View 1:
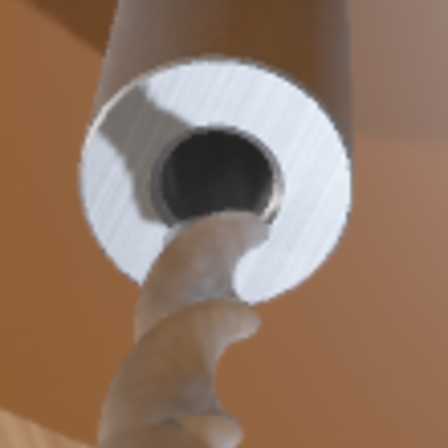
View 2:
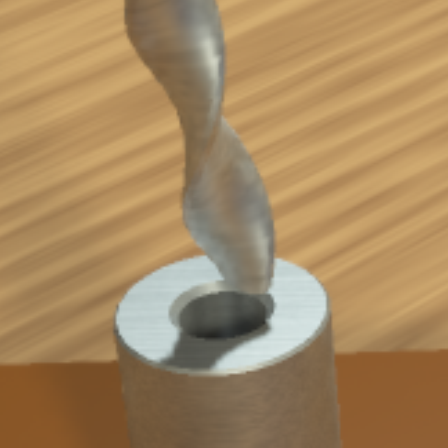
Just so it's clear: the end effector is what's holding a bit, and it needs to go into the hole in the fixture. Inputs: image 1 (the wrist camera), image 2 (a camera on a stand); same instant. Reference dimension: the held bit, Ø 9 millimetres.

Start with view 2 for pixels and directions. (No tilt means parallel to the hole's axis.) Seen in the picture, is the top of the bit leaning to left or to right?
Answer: left
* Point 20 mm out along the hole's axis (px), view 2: (203, 142)
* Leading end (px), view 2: (244, 273)
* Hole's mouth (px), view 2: (221, 309)
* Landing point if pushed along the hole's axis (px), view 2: (246, 301)
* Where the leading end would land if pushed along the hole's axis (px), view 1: (218, 218)
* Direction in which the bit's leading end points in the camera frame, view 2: [0.15, 0.76, 0.64]
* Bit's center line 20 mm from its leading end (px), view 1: (198, 312)
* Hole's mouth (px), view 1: (216, 187)
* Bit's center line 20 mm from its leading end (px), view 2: (199, 116)
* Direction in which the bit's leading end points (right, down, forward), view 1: [0.03, -0.25, 0.97]
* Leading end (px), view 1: (216, 236)
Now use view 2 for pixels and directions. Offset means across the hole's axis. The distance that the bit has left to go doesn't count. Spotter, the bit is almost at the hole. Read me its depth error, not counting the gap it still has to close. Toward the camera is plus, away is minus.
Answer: -1.0 mm
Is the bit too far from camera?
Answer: Yes
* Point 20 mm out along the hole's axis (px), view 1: (206, 296)
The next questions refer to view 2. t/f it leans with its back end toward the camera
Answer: true
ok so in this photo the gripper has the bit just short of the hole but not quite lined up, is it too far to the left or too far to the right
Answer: too far to the right
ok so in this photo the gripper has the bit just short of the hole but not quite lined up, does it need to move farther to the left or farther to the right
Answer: farther to the left
